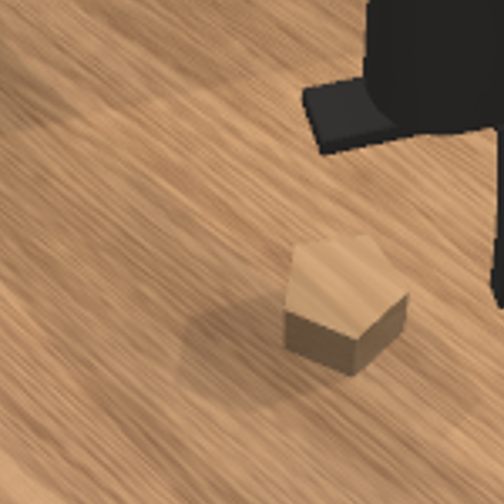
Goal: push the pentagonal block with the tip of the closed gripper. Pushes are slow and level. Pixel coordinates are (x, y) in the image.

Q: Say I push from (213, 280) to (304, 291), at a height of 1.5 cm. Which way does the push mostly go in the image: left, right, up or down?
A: right

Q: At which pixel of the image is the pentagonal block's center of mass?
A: (341, 303)

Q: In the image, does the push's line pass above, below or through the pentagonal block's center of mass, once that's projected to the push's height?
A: Through it

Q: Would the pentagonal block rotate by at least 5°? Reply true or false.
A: false
